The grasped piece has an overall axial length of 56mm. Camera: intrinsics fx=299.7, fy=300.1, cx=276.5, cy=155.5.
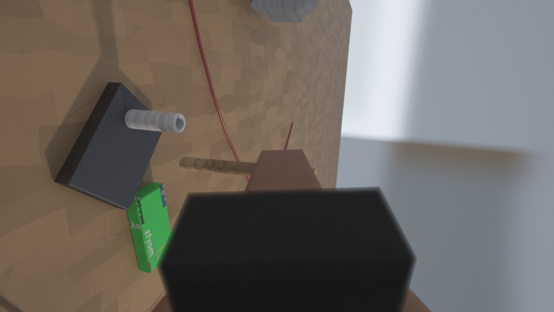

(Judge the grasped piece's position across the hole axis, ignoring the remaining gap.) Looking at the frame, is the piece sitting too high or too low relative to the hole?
Too low
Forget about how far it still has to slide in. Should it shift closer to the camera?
Yes
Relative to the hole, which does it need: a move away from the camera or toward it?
toward
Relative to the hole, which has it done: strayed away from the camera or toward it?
away
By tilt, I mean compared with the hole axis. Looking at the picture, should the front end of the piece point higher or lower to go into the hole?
higher
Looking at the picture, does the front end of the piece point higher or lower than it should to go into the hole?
lower
